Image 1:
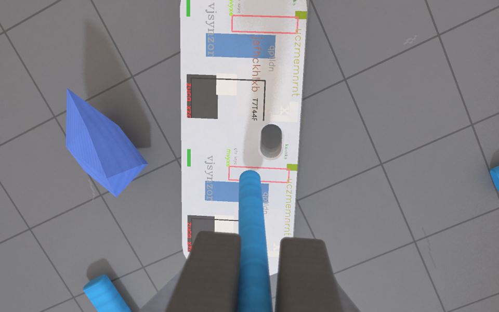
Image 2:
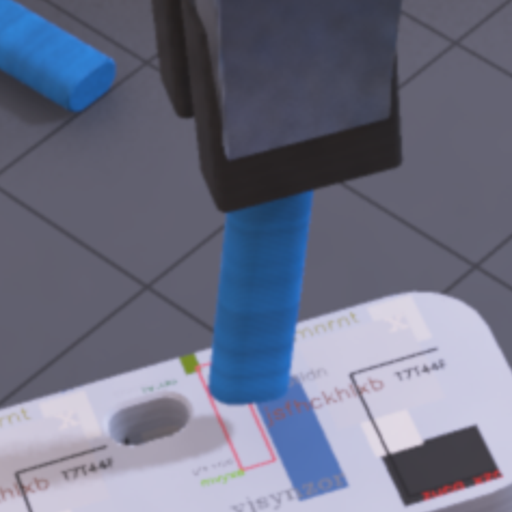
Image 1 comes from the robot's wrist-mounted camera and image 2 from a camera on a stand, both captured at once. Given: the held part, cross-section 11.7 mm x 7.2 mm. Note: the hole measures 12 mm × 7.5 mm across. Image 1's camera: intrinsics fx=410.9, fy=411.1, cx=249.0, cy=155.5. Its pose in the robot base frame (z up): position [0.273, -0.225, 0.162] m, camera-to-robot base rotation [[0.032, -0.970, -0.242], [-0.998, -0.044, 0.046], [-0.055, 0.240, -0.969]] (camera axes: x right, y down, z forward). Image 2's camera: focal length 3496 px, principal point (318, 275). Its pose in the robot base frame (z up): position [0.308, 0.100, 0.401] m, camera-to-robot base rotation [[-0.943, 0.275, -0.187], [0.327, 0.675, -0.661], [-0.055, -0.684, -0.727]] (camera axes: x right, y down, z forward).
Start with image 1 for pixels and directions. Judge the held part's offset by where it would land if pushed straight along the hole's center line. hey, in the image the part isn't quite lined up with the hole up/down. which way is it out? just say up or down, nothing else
down

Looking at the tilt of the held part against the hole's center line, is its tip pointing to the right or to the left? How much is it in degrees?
4 degrees left

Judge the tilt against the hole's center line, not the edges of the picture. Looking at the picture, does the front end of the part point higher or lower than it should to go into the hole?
higher

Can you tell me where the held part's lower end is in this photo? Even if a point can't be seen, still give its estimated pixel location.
(249, 184)

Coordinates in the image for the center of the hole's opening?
(271, 141)

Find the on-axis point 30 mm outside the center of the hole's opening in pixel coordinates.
(270, 164)

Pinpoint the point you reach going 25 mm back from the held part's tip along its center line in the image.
(251, 228)

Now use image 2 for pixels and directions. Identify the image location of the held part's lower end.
(248, 389)

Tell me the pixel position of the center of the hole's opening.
(148, 418)

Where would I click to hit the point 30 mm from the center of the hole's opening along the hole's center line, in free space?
(128, 275)

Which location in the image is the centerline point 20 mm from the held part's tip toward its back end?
(260, 280)

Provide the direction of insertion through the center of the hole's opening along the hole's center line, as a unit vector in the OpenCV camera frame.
[0.06, 0.68, 0.73]

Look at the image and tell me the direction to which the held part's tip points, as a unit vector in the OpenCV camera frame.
[-0.10, 0.78, 0.62]

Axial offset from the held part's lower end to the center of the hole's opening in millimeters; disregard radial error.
7.5 mm

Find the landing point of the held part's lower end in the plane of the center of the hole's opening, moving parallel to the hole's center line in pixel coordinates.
(251, 423)

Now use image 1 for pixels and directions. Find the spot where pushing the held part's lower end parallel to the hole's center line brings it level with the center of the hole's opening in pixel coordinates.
(250, 178)
